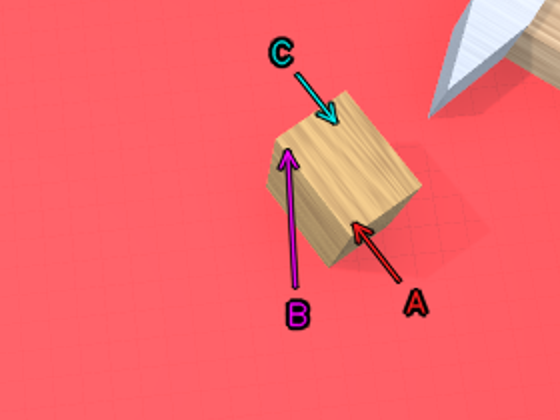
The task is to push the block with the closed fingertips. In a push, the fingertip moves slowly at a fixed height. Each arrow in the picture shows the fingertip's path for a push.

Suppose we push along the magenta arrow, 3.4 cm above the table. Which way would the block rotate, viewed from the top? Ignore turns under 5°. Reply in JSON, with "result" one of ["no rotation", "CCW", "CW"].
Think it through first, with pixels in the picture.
The push goes from (295, 286) to (287, 151).
In the picture, it goes mostly up.
The center of mass is at (336, 186). Projected to the push's height, it's at (339, 180).
The push's line passes left of the center of mass.
Pushing up, left of the center of mass, turns it clockwise.
Answer: {"result": "CW"}
